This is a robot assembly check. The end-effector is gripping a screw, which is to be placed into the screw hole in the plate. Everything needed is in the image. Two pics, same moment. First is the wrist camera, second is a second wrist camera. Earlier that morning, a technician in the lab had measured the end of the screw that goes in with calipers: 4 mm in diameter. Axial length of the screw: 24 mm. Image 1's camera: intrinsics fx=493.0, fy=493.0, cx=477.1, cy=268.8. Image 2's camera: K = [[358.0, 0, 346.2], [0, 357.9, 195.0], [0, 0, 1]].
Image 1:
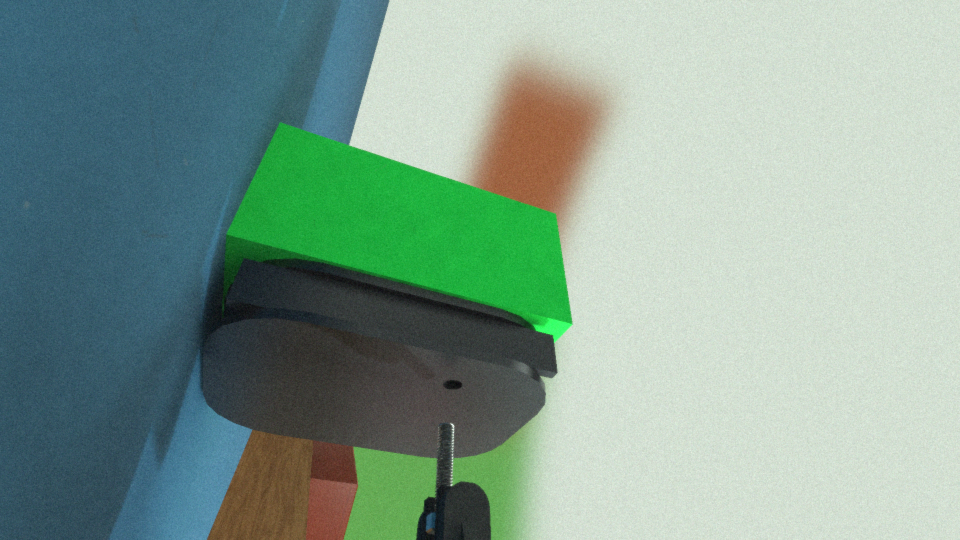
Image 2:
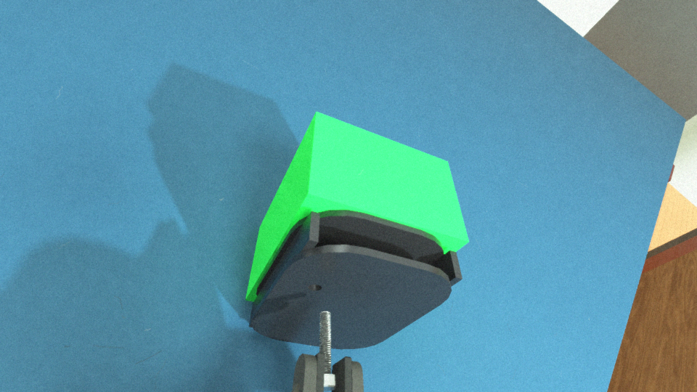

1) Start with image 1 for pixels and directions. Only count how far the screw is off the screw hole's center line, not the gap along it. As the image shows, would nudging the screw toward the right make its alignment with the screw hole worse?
No

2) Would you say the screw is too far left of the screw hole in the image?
Yes

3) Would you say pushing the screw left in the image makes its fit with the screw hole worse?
Yes

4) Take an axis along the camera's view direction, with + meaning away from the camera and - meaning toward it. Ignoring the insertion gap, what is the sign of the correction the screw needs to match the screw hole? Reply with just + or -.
-

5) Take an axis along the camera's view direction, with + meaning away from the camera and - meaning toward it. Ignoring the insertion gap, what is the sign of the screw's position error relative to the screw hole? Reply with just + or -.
+

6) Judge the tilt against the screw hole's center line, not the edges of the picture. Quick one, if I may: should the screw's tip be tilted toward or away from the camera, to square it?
Away

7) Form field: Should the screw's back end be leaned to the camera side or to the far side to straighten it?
The back end should be leaned 3° to the camera side.
